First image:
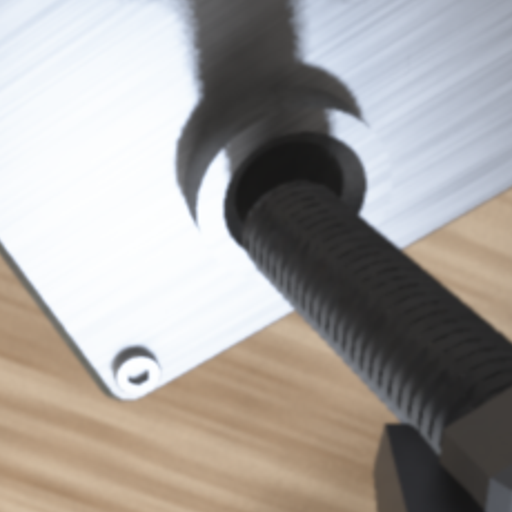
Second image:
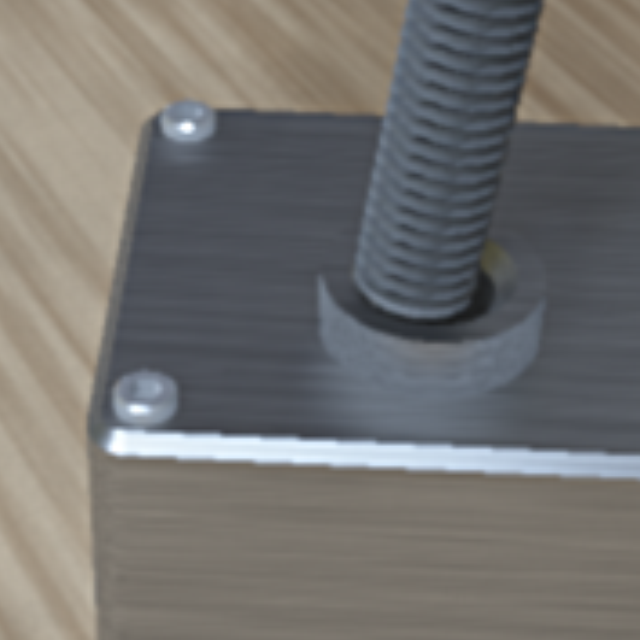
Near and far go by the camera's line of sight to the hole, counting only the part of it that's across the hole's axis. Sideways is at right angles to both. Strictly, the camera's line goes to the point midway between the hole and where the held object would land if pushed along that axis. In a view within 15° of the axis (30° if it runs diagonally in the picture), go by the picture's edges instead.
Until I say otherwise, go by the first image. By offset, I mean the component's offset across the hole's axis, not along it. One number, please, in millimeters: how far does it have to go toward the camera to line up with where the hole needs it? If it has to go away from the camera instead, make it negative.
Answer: +3 mm

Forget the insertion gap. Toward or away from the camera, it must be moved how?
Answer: Toward the camera

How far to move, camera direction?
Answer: 3 mm toward the camera.

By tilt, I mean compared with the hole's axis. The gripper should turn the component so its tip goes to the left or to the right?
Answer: So the tip goes to the right.

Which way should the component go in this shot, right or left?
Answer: It should go right.

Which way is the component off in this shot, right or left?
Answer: It's off to the left.

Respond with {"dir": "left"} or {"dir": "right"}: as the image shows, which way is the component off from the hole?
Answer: {"dir": "left"}
